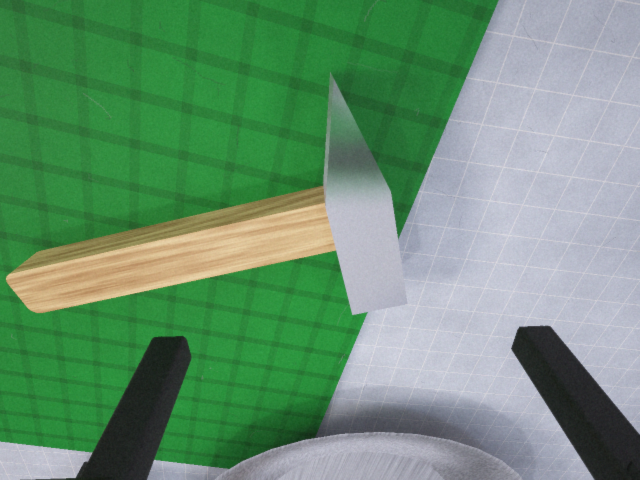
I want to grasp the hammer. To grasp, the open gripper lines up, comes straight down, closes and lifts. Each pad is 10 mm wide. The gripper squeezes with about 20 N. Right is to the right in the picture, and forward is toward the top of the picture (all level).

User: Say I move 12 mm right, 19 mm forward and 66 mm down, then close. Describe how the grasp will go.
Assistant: It's held firmly, and lifts cleanly.

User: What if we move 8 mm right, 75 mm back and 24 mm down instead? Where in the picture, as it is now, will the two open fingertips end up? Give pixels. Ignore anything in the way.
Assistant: (253, 426) and (457, 419)

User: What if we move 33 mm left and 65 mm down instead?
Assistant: (158, 234) and (366, 229)

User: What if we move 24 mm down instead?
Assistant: (211, 291) and (477, 284)
